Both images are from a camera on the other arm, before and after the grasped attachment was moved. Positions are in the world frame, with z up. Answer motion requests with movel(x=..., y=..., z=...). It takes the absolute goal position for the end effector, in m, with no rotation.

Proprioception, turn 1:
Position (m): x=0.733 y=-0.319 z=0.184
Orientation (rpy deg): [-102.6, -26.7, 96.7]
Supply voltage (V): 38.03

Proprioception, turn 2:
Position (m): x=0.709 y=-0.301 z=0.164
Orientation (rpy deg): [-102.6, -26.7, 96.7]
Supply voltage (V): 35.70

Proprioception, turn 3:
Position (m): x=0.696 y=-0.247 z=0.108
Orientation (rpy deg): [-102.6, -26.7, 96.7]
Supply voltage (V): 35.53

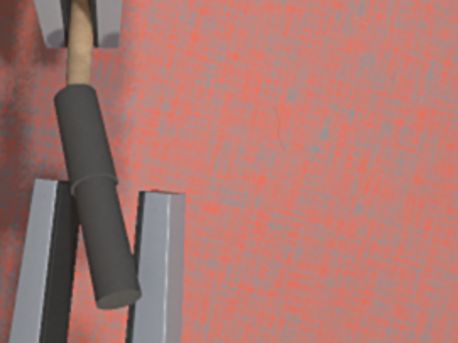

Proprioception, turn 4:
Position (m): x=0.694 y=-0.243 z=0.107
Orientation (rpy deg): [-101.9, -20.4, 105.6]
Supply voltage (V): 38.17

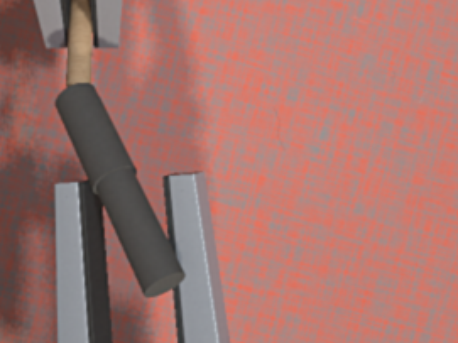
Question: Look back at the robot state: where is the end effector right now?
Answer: x=0.694 y=-0.243 z=0.107
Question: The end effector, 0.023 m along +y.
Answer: movel(x=0.694, y=-0.220, z=0.107)
